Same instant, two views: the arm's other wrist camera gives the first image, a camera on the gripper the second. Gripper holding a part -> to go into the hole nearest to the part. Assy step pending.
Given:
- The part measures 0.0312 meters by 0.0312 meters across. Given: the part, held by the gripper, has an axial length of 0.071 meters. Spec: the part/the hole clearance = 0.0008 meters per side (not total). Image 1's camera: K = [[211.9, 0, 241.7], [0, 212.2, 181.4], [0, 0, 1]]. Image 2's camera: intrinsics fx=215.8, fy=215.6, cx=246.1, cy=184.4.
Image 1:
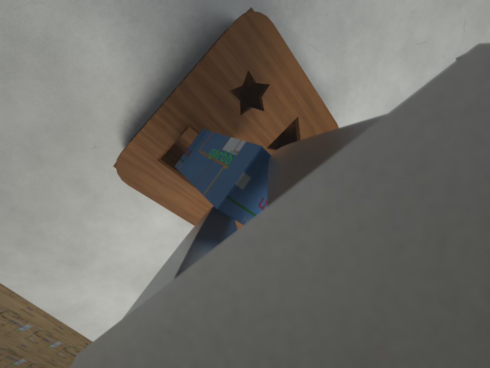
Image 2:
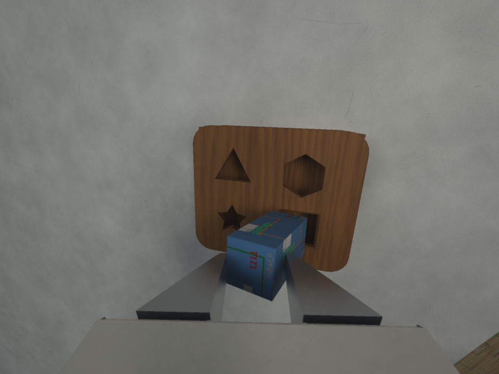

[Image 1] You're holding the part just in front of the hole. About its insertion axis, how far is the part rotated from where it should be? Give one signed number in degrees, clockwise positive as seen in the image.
-2°
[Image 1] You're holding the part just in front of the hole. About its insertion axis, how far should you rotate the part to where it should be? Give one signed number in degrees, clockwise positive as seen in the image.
+2°
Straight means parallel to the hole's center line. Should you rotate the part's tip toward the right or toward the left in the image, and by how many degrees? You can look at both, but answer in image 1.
Toward the right, 16°
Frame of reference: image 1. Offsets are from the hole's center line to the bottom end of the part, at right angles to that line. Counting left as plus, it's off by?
-9 mm
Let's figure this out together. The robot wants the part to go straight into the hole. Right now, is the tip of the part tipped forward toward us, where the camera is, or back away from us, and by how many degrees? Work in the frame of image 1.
Back away from us, 3 degrees.
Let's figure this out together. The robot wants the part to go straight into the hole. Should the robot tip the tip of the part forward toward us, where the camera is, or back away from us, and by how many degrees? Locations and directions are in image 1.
Forward toward us, 3 degrees.
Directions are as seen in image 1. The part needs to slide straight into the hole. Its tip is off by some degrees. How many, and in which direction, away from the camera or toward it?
3 degrees, away from the camera.
